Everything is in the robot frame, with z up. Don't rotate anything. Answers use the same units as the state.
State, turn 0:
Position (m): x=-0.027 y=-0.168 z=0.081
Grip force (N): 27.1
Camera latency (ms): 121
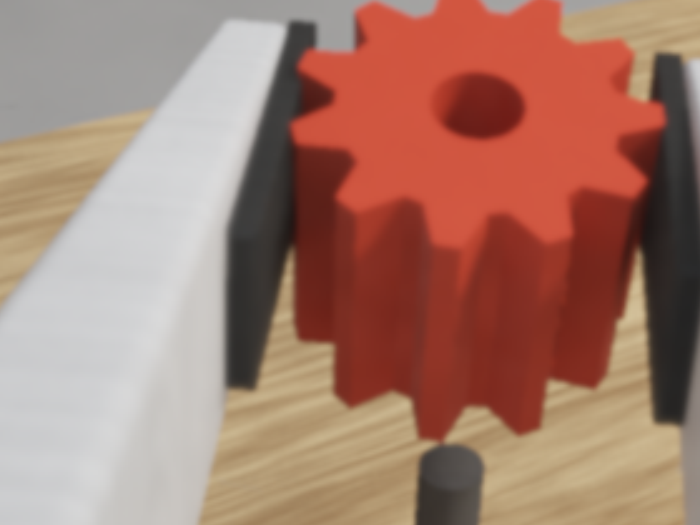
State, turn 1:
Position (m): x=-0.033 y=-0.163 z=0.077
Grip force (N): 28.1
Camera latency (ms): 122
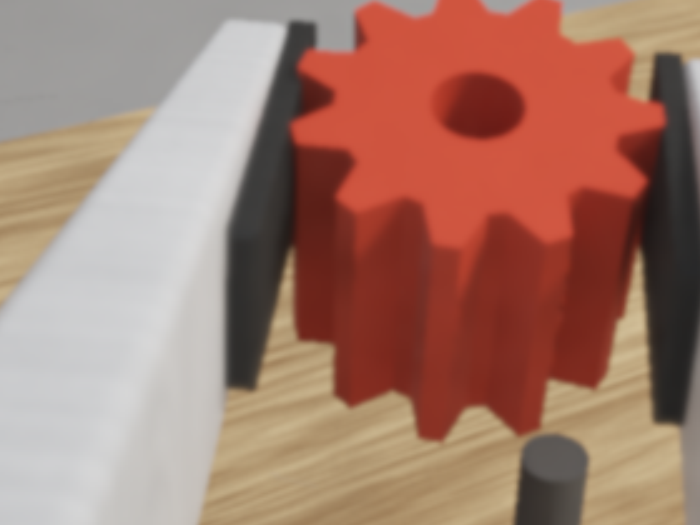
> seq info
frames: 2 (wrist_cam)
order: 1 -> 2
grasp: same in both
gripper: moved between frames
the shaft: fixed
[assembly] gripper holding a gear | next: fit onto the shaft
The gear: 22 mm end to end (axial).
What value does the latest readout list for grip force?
28.1 N
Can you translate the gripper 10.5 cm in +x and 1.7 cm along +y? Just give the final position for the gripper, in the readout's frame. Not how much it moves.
x=0.072 y=-0.146 z=0.077
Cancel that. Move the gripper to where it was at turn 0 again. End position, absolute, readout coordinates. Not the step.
x=-0.027 y=-0.168 z=0.081
